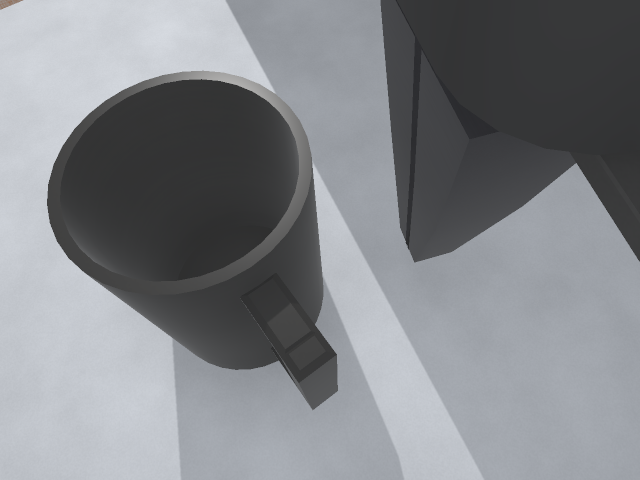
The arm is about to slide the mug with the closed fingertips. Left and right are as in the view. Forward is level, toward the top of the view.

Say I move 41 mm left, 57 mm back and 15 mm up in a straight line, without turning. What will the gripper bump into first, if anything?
The mug
